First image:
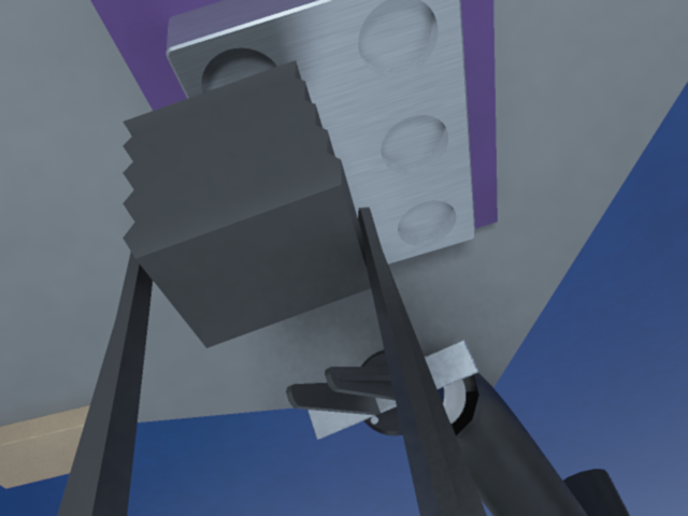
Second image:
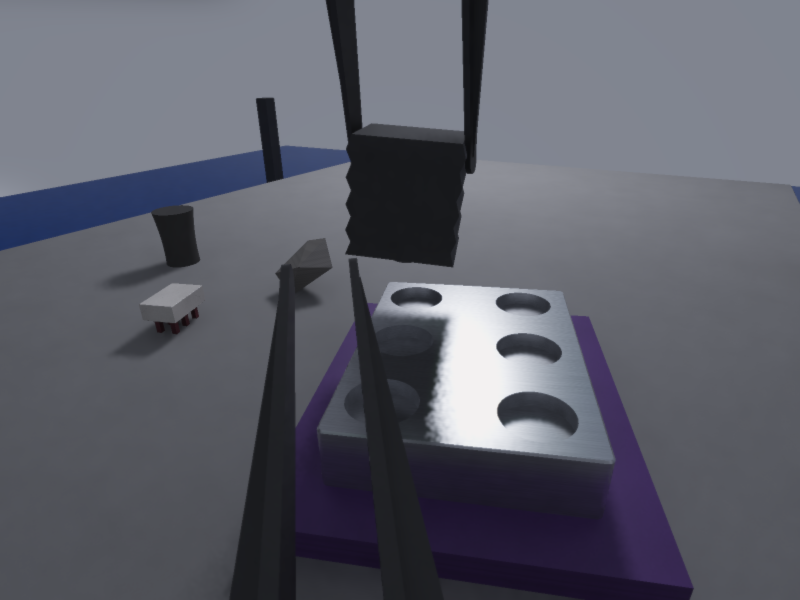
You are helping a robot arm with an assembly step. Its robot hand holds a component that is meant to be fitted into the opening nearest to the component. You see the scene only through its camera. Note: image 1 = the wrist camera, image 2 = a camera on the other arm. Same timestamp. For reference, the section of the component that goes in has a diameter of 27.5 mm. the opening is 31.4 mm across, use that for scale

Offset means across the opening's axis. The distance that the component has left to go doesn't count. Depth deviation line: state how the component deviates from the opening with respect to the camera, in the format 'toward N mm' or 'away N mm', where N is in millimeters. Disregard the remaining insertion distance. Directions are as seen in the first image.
away 5 mm

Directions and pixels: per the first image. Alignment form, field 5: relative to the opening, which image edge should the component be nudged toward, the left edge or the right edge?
Right edge

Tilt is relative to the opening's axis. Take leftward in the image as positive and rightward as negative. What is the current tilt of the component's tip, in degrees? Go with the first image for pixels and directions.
5°

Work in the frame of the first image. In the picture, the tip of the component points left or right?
left
